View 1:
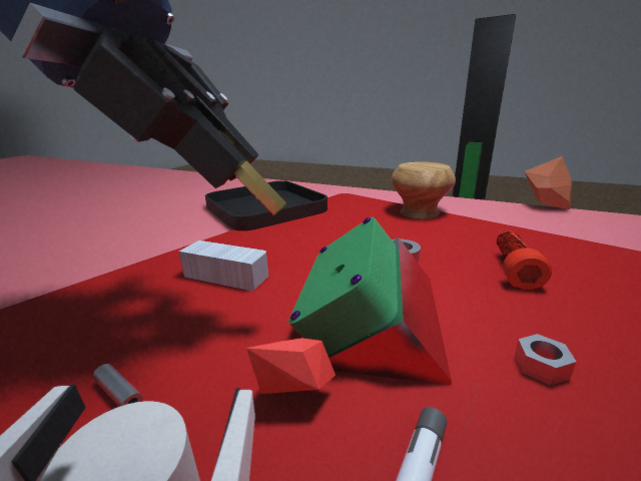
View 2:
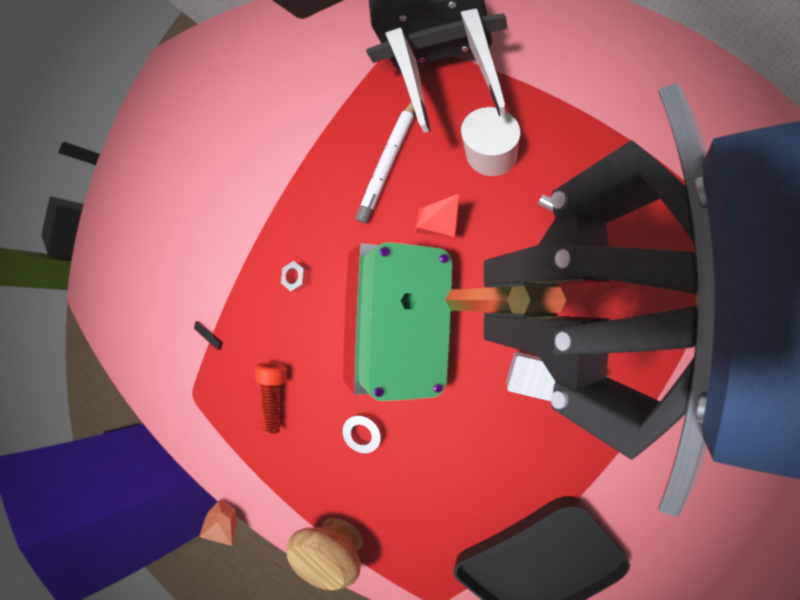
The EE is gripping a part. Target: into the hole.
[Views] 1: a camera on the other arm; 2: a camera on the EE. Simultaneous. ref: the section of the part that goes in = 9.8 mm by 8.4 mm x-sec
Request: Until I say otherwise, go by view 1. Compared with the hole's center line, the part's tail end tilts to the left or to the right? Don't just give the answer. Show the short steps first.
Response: Tip at [280, 209]
20 mm back along its center line: [251, 179]
If it were straight, that would be at [253, 177]
The difference has a component of 2.8 px to the left
At about 2.08 px/mm, that's 2.8 / 2.08 = 1.3 mm
Its tail end leans asin(1.3 / 20) = 4° that way, so its tip points to the right
So: Left

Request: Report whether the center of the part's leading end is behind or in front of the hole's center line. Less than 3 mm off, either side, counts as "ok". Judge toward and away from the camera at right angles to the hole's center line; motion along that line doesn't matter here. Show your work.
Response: View 1: tip at [280, 209], hole at [337, 270]
View 2: tip at [454, 300], hole at [409, 301]
Let g be the gap along the axis, d the offset away from view 1's camera, and s the offset to the right in view 1
s ≈ -2.8 mm
In view 1 it looks 40.5 mm out along the axis: 0.95 g + 0.3 d = 40.5
In view 2 it looks -0.3 mm across the axis (down is positive): 0.93 d + 0.36 s = -0.3
Solving: g = 42.4 mm, d = 0.8 mm
So: ok

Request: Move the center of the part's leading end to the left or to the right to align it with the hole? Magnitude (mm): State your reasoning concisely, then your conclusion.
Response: Tip at [280, 209], hole at [337, 270]
Gap along the axis ≈ 42.2 mm
Pushed straight in, it lands at [333, 273]
Its miss has a component of 5.4 px to the left
Scale that way ≈ 1.94 px/mm
Offset = 5.4 / 1.94 = 2.8 mm
So: Right, 2.8 mm
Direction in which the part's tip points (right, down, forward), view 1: [0.68, 0.72, 0.16]
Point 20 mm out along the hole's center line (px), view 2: [425, 301]
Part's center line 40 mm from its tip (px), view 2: [526, 300]
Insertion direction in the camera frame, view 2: [-0.36, 0.01, 0.93]
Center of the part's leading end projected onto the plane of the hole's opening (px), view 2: [413, 300]
